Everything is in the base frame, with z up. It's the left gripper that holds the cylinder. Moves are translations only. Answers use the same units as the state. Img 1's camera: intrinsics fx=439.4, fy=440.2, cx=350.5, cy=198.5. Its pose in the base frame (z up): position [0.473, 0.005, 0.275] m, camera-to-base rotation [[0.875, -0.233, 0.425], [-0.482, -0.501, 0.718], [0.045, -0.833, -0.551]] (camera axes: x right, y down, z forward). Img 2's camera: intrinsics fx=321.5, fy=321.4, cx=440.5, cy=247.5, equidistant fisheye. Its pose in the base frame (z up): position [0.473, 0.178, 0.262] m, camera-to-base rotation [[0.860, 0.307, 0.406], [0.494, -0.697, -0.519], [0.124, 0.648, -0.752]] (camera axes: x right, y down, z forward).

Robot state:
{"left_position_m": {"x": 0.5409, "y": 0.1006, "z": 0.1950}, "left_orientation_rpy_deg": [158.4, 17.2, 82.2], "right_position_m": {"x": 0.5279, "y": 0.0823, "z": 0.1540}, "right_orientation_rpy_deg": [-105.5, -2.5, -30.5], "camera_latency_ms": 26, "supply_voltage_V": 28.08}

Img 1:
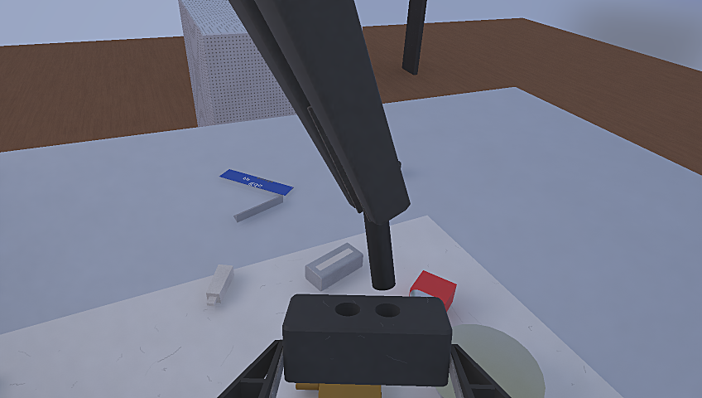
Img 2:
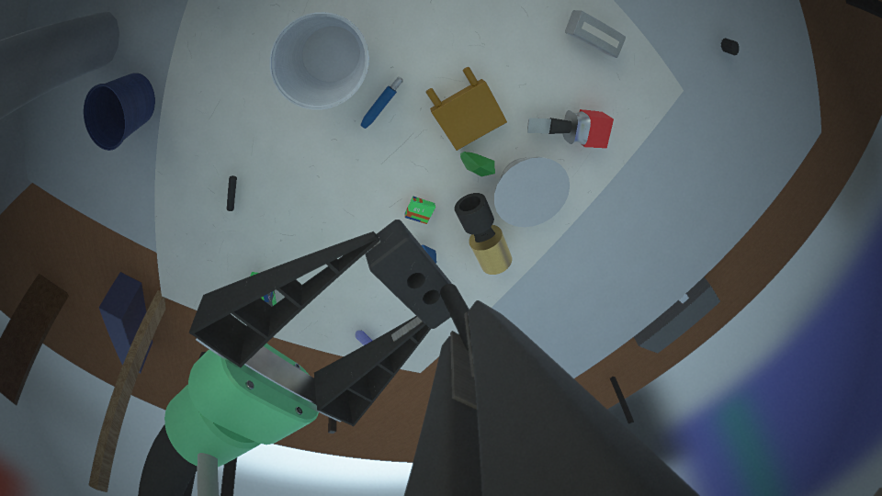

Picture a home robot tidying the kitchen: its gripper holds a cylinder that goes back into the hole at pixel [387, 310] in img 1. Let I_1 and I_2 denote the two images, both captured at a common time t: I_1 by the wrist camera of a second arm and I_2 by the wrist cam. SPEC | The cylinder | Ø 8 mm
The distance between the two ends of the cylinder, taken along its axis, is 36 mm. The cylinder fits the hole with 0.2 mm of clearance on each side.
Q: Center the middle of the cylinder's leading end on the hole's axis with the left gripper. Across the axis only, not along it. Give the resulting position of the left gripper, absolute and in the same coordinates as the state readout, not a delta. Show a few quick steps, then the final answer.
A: Now at {"x": 0.5409, "y": 0.1006, "z": 0.1950}
Move by {"x": -0.0033, "y": -0.0074, "z": 0.0024}
x: 0.5409 - 0.0033 = 0.5376
y: 0.1006 - 0.0074 = 0.0932
z: 0.1950 + 0.0024 = 0.1974
Answer: {"x": 0.5376, "y": 0.0932, "z": 0.1974}
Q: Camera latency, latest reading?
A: 26 ms
